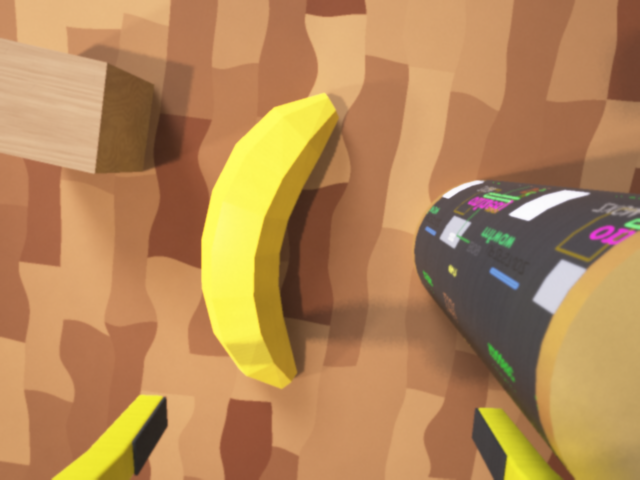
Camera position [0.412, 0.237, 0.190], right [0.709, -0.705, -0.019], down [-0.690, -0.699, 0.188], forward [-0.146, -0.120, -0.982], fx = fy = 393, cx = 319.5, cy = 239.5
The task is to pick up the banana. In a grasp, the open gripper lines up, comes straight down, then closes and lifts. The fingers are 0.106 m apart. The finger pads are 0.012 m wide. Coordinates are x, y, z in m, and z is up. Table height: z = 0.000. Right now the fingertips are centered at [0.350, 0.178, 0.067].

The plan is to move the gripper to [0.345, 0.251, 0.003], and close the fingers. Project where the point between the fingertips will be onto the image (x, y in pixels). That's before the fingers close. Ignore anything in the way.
[211, 243]

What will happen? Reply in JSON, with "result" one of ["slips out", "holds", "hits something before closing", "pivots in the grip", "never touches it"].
{"result": "holds"}
